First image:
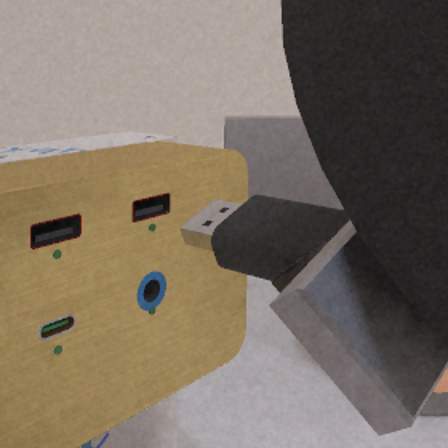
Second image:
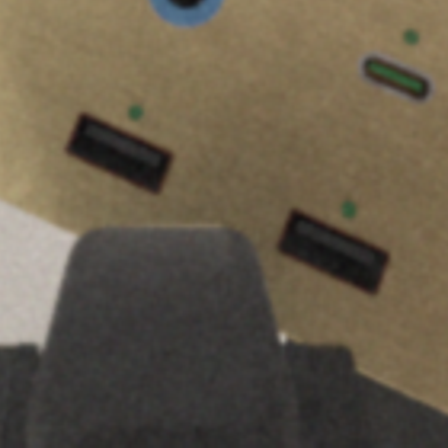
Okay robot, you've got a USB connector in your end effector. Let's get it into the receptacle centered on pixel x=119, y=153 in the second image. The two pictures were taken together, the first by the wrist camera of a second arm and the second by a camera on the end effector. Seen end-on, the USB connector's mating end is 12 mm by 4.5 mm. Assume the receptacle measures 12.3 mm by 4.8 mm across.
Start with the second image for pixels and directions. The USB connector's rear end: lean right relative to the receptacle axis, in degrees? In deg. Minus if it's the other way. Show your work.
Tip at [163, 246]
30 mm back along its center line: [163, 364]
If it were straight, that would be at [139, 352]
The difference has a component of 23.4 px right
At about 13.14 px/mm, that's 23.4 / 13.14 = 1.8 mm
Its rear end leans asin(1.8 / 30) = 3° that way, so its tip points left
Answer: 3
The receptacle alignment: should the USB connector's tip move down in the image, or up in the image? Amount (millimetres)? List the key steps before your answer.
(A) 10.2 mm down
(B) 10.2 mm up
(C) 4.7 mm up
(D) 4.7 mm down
Tip at [163, 246], receptacle at [119, 153]
Gap along the axis ≈ 23.6 mm
Pushed straight in, it lands at [174, 194]
Its miss has a component of 40.7 px down in the image
Scale that way ≈ 8.72 px/mm
Offset = 40.7 / 8.72 = 4.7 mm
Answer: C
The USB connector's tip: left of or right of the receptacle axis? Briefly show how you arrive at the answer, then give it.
Tip at [163, 246], receptacle at [119, 153]
Gap along the axis ≈ 23.6 mm
Pushed straight in, it lands at [174, 194]
Its miss has a component of 55.5 px right
Scale that way ≈ 8.13 px/mm
Offset = 55.5 / 8.13 = 6.8 mm
Answer: right
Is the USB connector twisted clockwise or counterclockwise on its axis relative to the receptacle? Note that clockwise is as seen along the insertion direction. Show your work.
Across its tip, its midline runs from [104, 246] to [222, 246]
Matched to the receptacle, that would run from [109, 222] to [217, 271]
So it's rolled about 23° counterclockwise
Answer: counterclockwise
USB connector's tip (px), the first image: [200, 221]
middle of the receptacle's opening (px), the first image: [151, 207]
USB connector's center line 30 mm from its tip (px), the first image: [305, 244]
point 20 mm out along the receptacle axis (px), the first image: [212, 218]
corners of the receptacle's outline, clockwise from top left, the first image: [133, 202], [169, 193], [169, 211], [133, 221]
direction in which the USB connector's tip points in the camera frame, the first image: [-0.82, -0.06, 0.58]
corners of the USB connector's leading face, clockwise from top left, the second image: [104, 222], [221, 222], [222, 270], [104, 270]
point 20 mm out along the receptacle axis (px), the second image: [101, 188]
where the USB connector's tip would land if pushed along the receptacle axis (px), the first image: [127, 206]
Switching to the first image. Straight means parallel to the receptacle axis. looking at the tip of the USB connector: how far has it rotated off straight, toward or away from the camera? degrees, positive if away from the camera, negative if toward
+4°
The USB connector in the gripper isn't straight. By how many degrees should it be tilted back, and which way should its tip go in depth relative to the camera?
4°, tip toward the camera
